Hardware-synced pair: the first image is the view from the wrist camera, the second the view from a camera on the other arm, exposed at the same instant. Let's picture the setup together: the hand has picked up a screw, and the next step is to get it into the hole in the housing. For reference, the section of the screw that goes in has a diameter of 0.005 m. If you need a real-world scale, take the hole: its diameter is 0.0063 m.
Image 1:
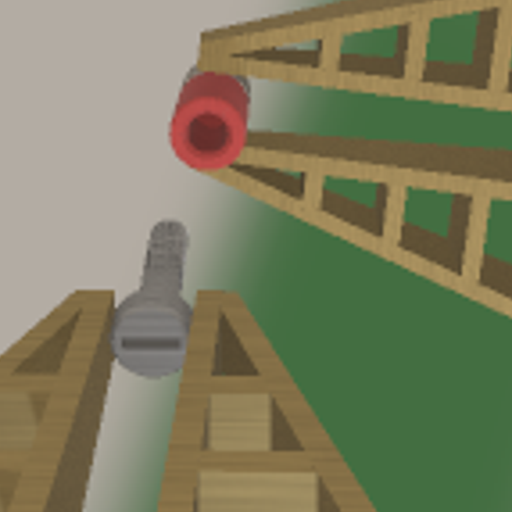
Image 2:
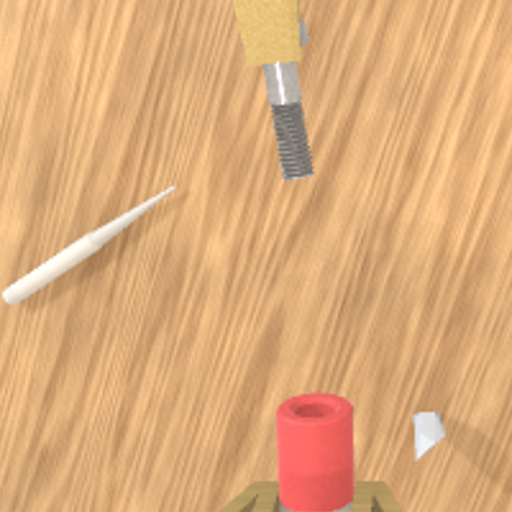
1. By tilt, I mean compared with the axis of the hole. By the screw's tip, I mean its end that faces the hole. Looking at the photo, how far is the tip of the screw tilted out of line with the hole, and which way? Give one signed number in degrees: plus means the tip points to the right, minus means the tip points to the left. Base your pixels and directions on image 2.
8°
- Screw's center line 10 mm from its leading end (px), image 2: (287, 110)
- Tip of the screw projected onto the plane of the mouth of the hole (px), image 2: (304, 401)
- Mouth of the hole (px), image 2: (314, 407)
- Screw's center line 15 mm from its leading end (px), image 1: (158, 303)
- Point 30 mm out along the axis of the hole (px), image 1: (192, 208)
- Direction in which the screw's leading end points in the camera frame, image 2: [0.15, 0.97, 0.19]
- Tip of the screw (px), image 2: (298, 176)
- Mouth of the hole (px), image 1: (207, 134)
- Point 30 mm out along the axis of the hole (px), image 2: (309, 214)
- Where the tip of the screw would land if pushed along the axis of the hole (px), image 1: (191, 144)
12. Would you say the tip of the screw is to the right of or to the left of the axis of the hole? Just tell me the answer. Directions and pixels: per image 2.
Left
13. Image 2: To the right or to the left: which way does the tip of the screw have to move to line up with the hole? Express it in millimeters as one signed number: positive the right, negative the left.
1.5
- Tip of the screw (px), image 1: (169, 236)
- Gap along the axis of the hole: 35.3 mm
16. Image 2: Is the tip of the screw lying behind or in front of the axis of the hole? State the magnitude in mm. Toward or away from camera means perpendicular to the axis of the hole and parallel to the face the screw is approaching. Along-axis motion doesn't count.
2.5 mm behind
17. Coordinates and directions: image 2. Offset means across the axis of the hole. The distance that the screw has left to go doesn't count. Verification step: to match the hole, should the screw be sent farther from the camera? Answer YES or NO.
NO
